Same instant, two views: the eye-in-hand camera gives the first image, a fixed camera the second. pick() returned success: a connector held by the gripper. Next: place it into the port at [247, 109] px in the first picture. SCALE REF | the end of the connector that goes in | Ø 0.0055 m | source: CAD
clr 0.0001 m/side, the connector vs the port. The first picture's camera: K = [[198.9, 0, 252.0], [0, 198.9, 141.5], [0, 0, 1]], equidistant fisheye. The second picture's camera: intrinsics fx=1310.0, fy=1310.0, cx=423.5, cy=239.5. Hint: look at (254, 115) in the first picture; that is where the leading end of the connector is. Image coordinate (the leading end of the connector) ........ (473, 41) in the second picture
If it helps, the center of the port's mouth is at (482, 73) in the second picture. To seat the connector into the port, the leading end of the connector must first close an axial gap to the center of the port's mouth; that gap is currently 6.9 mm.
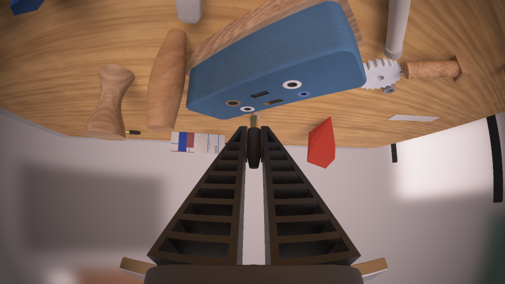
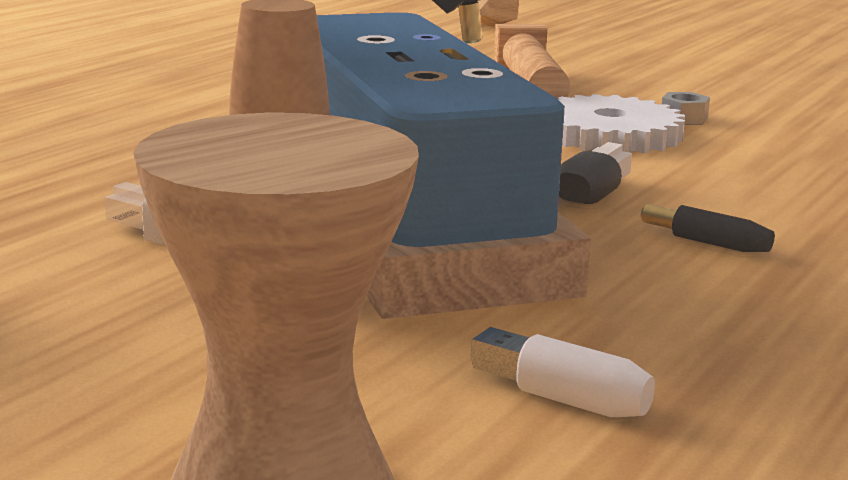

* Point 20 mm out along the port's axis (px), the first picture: (247, 135)
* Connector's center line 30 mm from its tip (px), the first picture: (253, 156)
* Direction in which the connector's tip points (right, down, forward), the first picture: [0.01, -0.94, 0.35]
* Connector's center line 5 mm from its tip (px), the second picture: (470, 23)
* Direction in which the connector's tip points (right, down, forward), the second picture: [0.13, 0.95, 0.30]
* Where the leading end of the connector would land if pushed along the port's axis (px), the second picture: (472, 67)
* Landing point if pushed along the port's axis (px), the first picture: (254, 106)

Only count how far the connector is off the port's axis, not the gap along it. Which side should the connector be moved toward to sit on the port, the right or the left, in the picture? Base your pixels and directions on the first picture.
left

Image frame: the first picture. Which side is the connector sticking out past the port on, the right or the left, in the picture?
right

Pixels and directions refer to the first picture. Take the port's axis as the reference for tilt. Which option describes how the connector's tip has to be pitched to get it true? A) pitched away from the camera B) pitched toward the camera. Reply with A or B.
B

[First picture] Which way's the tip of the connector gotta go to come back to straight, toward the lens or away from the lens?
Toward

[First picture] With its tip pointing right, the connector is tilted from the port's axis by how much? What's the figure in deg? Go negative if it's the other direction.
1

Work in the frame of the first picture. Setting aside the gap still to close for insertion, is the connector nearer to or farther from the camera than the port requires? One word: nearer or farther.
nearer

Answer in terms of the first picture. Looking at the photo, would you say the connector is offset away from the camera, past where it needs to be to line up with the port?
No

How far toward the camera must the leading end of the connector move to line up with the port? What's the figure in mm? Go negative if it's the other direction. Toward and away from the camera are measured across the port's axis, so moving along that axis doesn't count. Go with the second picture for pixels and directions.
6

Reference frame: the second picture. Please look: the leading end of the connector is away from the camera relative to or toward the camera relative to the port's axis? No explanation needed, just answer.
Away
